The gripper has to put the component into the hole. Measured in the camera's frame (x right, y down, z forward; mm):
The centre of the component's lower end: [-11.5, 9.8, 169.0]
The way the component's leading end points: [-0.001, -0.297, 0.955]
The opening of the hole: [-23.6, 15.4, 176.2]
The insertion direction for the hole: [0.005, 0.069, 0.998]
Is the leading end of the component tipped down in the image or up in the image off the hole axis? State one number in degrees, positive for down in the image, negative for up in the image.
-21
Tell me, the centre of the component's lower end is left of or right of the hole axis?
Right
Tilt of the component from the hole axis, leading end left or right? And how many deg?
0°
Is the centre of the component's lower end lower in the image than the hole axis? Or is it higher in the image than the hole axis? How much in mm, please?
Higher, 5.1 mm
